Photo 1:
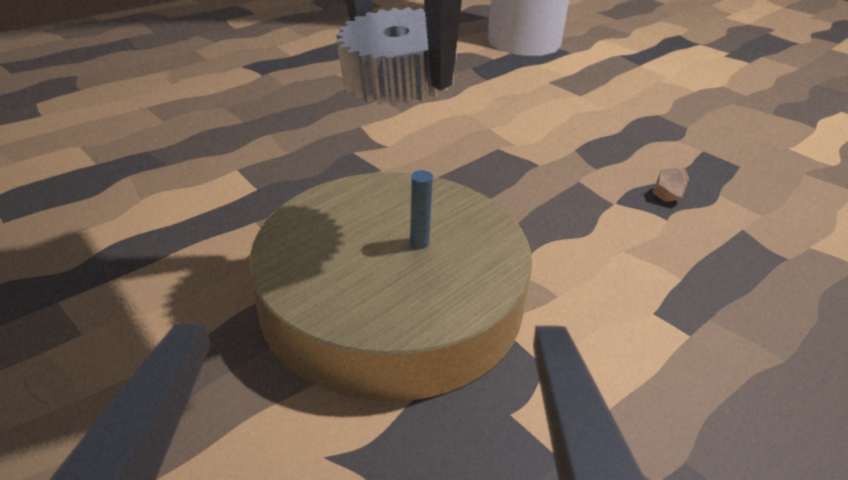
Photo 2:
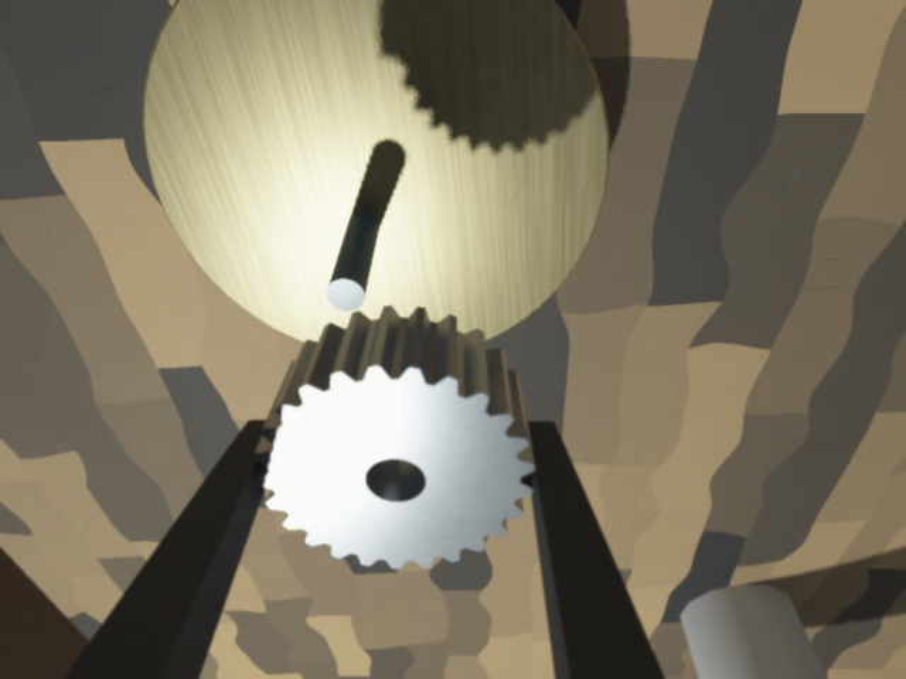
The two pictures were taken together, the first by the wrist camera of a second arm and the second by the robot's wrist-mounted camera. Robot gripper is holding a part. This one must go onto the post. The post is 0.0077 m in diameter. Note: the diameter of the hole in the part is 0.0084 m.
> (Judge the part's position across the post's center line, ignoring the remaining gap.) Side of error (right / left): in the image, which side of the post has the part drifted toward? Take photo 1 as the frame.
Left

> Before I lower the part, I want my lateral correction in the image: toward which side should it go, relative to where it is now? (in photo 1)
The right.

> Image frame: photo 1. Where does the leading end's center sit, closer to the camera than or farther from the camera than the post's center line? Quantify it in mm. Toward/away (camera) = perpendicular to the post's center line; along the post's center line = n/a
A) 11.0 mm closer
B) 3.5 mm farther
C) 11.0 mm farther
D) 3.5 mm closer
C

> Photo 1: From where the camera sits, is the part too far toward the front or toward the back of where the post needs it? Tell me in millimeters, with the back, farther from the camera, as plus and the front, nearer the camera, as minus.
+11.0 mm

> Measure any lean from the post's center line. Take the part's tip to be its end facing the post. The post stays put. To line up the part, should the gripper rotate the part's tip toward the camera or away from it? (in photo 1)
Rotate the tip 4° toward the camera.

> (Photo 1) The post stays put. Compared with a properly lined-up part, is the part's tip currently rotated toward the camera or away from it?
The tip is rotated 4° away from the camera.
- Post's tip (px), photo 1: (422, 176)
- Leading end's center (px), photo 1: (399, 76)
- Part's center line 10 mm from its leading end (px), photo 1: (397, 47)
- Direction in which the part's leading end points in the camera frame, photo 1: [0.05, 0.74, 0.68]
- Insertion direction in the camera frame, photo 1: [-0.04, 0.78, 0.62]
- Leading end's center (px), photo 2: (404, 409)
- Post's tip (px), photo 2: (345, 295)
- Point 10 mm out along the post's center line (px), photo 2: (337, 325)
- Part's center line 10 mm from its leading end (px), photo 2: (398, 454)
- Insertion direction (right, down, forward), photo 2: [0.00, -0.62, 0.78]
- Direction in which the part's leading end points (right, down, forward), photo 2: [0.01, -0.53, 0.85]
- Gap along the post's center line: 31.5 mm
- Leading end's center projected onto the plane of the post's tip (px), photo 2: (414, 296)
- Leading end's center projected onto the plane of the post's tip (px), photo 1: (398, 159)
